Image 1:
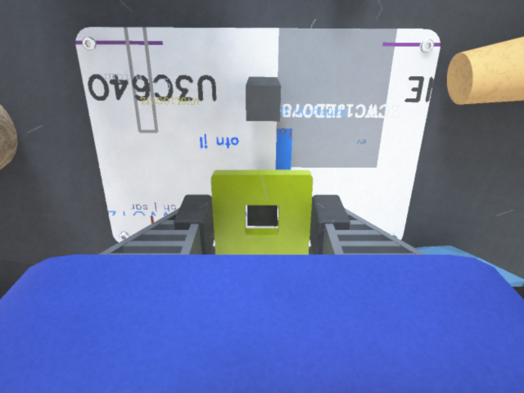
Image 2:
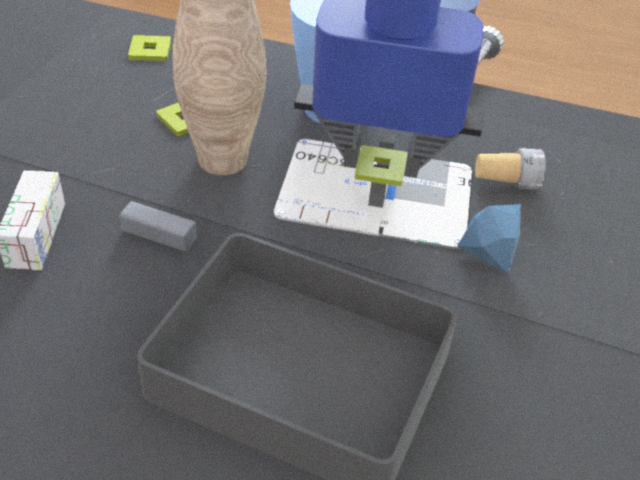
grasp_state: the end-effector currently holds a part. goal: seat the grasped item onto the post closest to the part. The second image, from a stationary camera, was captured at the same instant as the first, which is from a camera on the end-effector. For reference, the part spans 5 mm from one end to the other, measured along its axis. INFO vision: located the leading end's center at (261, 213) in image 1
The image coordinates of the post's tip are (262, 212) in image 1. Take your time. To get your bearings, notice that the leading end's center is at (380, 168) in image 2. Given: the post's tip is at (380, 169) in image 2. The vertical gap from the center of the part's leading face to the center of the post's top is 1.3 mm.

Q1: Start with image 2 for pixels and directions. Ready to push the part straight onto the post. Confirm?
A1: Yes. It's lined up and straight, so slide it straight on.
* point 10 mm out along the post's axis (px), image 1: (262, 226)
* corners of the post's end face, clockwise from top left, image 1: (246, 198), (278, 199), (277, 226), (247, 226)
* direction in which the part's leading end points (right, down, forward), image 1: [0.00, -0.41, 0.91]
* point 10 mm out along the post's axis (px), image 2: (382, 158)
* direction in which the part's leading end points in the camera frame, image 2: [-0.05, 0.72, 0.69]
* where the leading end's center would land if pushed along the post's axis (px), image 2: (380, 169)
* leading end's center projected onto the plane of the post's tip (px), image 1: (261, 212)
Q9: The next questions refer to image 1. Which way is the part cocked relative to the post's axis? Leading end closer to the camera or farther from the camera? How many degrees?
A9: 0°
